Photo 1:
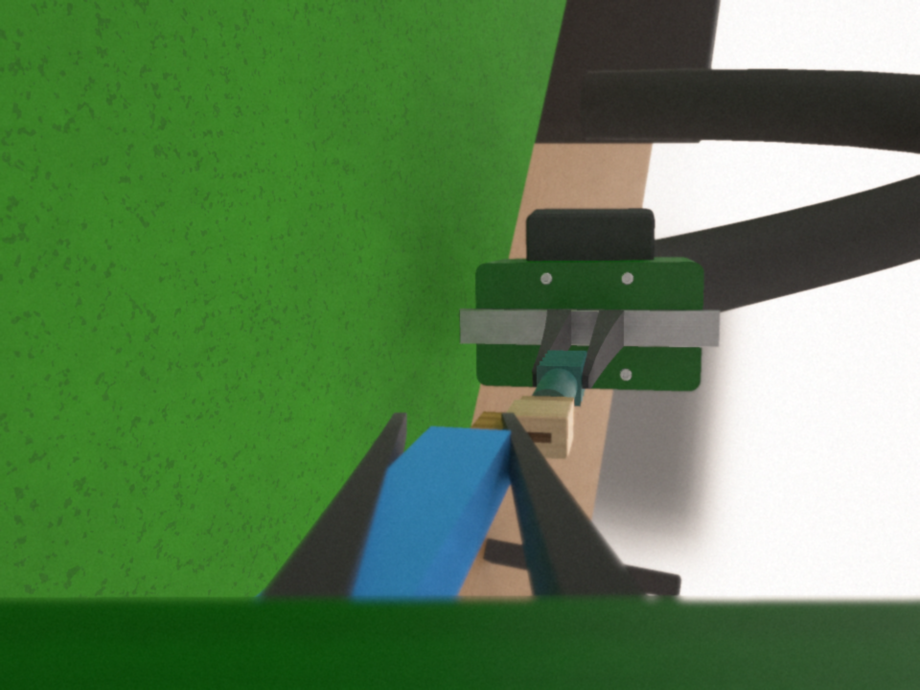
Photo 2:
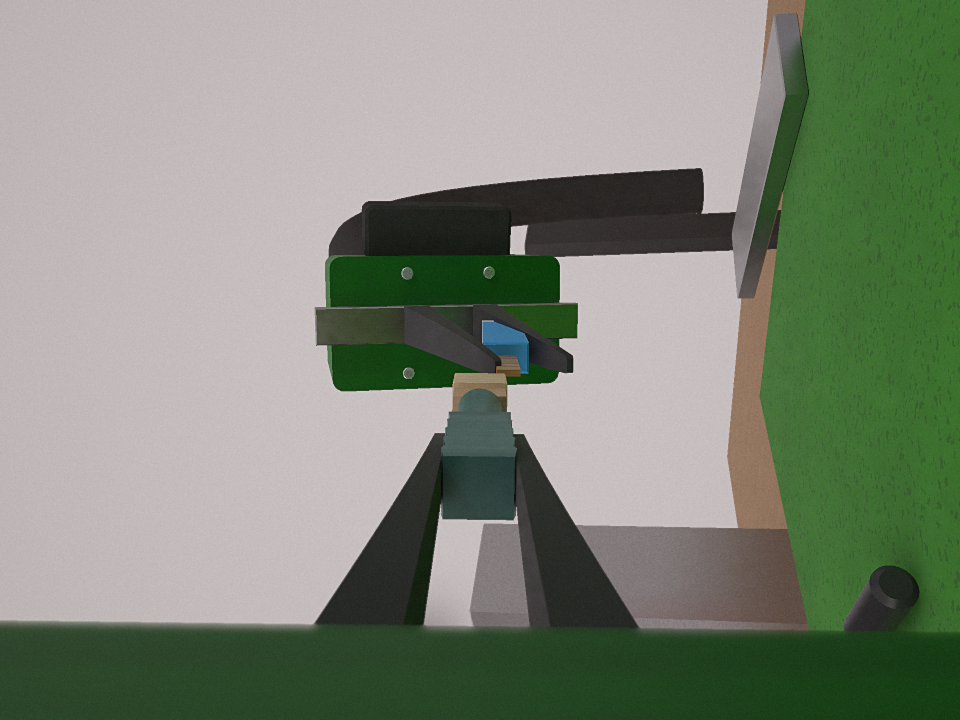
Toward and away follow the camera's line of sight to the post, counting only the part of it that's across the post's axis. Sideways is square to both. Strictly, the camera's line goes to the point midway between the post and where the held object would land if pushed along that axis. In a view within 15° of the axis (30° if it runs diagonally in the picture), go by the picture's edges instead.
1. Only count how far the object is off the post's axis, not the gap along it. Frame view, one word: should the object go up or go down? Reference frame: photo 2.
up

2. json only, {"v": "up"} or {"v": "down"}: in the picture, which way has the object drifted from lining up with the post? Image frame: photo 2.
{"v": "down"}

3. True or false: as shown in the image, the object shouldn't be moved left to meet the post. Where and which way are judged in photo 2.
True
